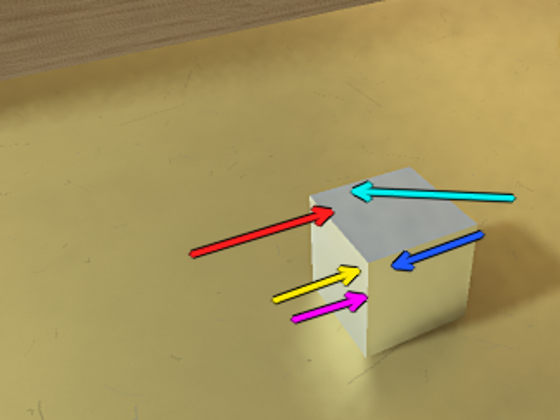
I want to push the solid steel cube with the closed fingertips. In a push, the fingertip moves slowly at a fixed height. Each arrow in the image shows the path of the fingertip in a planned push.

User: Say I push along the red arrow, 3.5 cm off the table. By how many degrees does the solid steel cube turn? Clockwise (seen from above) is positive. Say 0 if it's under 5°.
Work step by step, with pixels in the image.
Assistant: The push goes from [192, 254] to [329, 212].
In the image, it goes mostly right.
The center of mass is at [389, 257]. Projected to the push's height, it's at [390, 230].
The push's line passes above the center of mass.
Pushing right, above the center of mass, turns it clockwise.
Answer: 16
